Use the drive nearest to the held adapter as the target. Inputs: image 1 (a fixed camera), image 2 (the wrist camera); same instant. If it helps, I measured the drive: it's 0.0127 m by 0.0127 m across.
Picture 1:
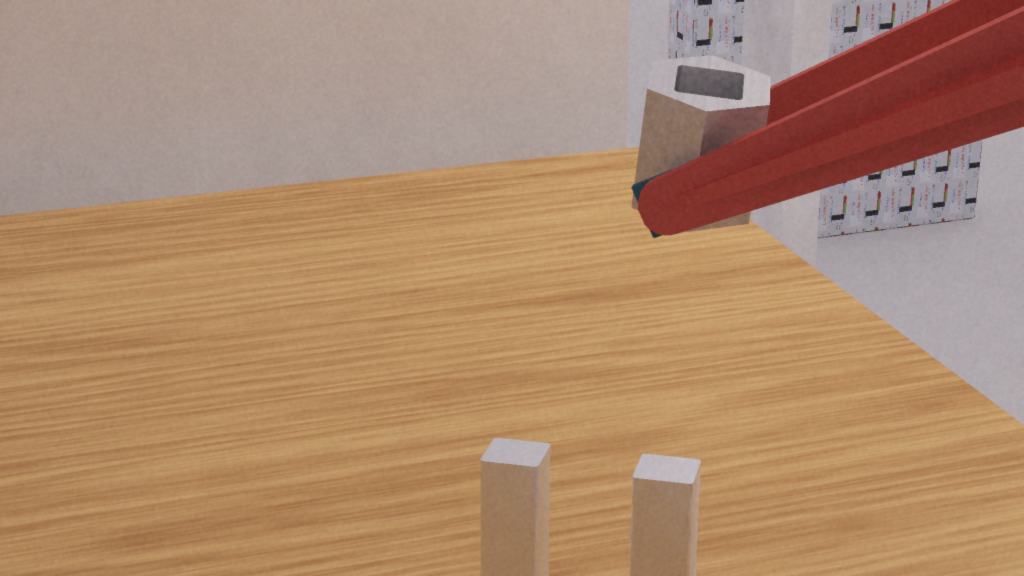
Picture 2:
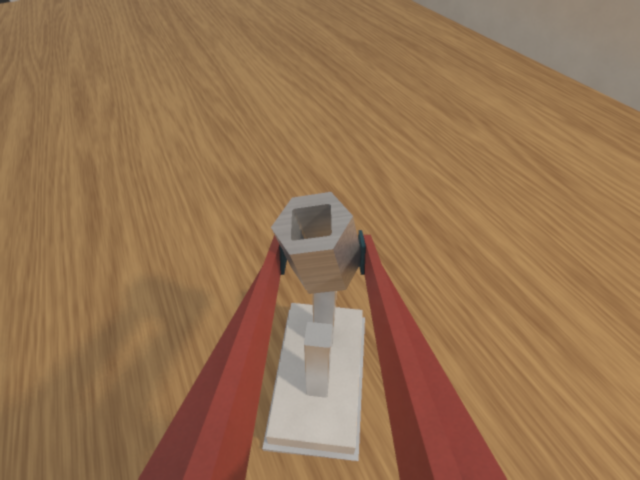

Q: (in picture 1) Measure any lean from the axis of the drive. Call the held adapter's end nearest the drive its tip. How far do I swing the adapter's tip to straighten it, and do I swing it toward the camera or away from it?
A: 13°, toward the camera

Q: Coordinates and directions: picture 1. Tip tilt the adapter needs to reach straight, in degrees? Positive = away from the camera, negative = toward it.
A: -13°

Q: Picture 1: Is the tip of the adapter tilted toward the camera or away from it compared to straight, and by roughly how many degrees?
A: Away from the camera, 13°

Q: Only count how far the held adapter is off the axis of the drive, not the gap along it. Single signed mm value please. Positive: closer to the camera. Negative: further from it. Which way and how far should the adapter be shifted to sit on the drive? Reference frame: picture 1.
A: 3

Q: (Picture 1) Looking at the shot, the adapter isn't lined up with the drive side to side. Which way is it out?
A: Right

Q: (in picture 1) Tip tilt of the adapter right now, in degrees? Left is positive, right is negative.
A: +6°

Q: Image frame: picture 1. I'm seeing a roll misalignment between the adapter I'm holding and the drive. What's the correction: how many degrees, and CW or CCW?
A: 6° CW

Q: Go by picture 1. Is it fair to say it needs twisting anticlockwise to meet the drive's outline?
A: No
